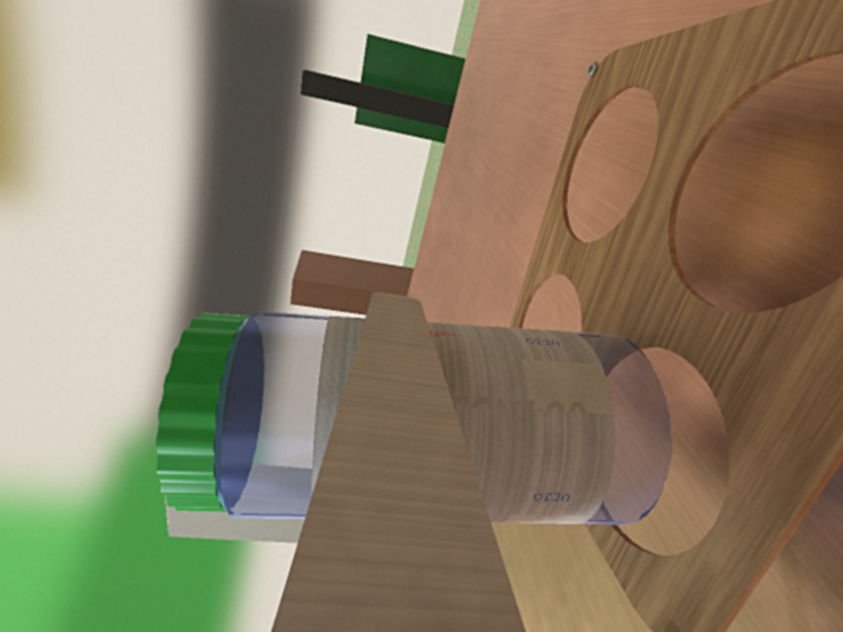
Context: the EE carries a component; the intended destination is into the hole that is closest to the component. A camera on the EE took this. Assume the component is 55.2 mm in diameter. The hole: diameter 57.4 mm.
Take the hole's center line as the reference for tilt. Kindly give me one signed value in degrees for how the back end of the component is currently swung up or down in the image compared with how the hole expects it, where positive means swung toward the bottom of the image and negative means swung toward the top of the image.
+4°
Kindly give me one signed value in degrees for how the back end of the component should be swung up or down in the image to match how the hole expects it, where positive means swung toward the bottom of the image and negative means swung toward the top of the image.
-4°
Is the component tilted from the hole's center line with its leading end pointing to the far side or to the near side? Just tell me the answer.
Near side
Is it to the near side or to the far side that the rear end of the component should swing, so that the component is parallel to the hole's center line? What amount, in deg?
5° to the near side
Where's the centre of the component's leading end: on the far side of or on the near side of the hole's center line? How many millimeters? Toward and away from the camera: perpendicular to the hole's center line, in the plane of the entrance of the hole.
6.2 mm to the far side
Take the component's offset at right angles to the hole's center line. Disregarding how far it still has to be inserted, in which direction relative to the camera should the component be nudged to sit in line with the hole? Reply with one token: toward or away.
toward
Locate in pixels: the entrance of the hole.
[641, 444]
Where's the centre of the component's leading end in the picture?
[613, 425]
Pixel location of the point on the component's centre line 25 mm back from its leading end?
[534, 421]
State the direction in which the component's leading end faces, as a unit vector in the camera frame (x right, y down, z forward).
[0.99, 0.07, 0.11]
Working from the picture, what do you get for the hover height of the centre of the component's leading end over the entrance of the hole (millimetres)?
4.6
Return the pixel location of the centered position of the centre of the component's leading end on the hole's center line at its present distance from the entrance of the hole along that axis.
[627, 442]
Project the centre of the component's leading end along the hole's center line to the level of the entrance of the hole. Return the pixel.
[627, 426]
